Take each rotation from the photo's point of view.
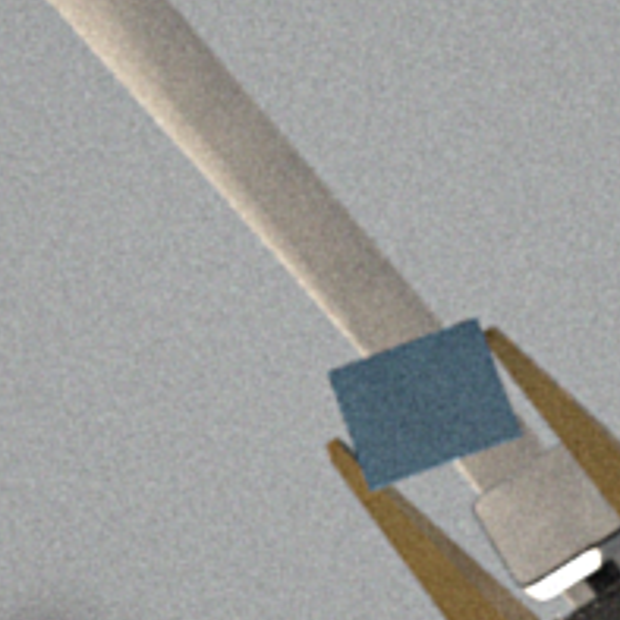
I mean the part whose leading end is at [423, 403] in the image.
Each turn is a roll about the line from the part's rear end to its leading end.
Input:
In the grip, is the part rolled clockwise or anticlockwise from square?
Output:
clockwise
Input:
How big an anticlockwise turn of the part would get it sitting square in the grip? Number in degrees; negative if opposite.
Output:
15.2
